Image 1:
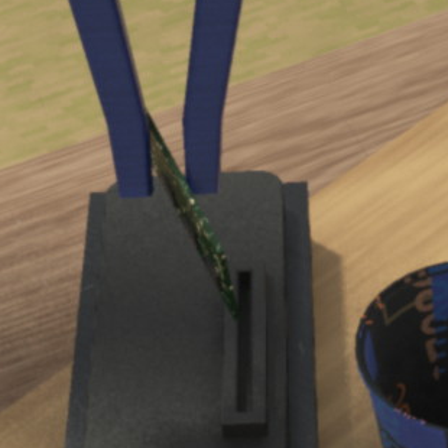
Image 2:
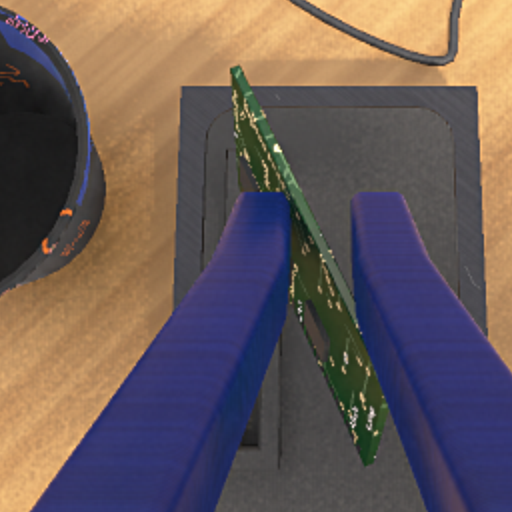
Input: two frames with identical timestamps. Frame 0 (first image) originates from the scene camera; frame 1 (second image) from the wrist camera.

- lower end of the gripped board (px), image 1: (194, 239)
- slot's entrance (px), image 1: (244, 337)
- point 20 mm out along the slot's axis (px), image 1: (238, 285)
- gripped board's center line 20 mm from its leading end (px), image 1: (184, 204)
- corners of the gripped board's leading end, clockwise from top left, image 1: (151, 165), (157, 163), (238, 316), (233, 318)
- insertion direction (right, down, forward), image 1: [0.06, 0.74, 0.67]
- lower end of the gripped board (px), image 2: (300, 314)
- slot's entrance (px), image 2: (251, 303)
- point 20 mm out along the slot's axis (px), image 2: (244, 300)
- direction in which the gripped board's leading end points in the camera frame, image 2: [-0.03, 0.59, 0.81]
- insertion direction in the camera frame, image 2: [0.00, 0.26, 0.97]
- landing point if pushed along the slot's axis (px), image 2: (303, 316)
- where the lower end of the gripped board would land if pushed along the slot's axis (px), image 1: (205, 332)

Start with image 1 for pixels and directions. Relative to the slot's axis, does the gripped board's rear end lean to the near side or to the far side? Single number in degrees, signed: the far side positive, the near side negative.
-21

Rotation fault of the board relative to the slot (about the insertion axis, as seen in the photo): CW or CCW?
CCW

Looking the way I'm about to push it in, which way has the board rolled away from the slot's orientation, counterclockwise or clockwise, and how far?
Counterclockwise, 24°.

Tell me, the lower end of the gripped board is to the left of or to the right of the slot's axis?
left

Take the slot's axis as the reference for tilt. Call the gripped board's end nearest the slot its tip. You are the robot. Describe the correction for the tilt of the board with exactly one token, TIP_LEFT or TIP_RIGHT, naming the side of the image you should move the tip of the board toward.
TIP_LEFT

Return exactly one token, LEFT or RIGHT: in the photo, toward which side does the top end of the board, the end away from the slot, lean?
LEFT

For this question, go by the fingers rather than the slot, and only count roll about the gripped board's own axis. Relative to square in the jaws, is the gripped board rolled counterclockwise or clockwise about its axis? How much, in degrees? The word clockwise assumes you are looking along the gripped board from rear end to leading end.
24° counterclockwise

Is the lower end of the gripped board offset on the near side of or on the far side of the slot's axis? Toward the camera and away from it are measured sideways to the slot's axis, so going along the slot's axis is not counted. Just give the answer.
far side

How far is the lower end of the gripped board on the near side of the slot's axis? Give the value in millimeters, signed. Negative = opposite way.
-3.6

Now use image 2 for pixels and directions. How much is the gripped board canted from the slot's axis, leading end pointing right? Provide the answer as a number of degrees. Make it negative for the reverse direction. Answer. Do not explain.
-2

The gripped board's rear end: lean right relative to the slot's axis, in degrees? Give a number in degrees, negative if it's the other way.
2
